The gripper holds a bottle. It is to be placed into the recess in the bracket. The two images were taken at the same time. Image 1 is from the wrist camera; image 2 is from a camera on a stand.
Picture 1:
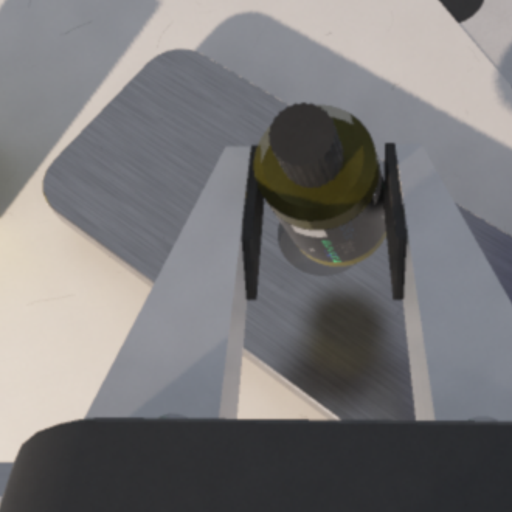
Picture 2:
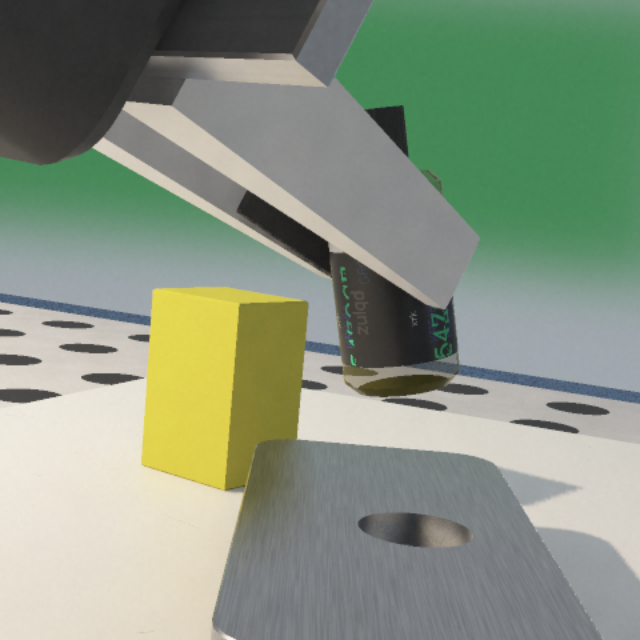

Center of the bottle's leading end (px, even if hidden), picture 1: (340, 218)
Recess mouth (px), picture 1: (323, 233)
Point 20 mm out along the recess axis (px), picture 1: (319, 196)
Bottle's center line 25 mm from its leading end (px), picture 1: (324, 183)
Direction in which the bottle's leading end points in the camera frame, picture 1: [0.22, 0.30, 0.93]
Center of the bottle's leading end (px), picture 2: (403, 385)
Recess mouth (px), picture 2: (415, 529)
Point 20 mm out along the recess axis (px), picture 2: (425, 432)
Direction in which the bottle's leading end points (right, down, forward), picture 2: [0.11, 0.98, 0.18]
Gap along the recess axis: 30.9 mm
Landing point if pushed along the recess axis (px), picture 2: (387, 542)
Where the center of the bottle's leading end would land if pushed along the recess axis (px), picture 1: (343, 274)

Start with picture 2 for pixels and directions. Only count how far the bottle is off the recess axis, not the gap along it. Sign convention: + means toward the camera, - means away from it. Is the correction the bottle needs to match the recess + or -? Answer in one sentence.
The correction is -.

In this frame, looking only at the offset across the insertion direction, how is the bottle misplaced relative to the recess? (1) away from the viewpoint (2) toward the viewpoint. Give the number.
2

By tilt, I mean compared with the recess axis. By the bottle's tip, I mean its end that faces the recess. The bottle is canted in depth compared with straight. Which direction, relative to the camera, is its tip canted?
Away from the camera

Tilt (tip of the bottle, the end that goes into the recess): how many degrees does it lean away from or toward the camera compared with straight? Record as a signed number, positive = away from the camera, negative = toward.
3°

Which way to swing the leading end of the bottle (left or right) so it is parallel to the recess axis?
Left
